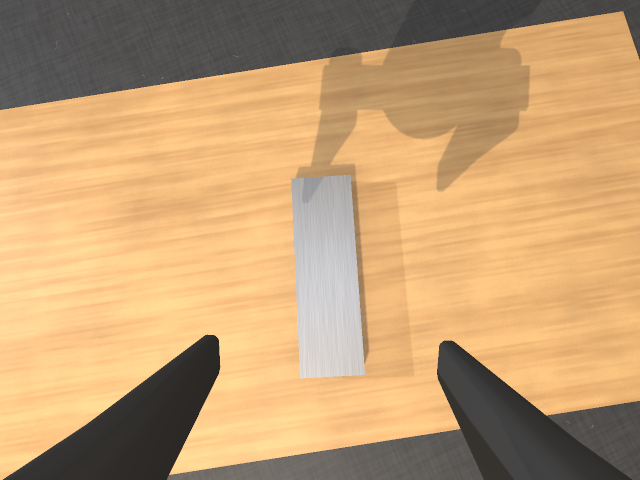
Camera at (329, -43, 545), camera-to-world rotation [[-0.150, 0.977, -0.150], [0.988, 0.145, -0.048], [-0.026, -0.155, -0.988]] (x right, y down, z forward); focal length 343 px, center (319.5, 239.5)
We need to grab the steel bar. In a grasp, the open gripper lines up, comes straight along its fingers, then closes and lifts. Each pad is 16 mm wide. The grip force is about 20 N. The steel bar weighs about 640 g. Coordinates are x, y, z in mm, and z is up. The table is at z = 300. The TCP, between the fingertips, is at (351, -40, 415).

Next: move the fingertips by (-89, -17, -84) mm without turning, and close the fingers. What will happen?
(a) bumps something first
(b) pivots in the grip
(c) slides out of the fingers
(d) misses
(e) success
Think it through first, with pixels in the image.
Open fingertips: (262, 187) and (384, 188)
Their height above the table: 30 mm
Way in: clear.
Between the pads: nothing. They close 13 mm short of it.
Answer: d

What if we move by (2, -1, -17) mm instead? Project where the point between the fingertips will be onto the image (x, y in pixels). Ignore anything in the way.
(324, 354)

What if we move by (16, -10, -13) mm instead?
(298, 386)
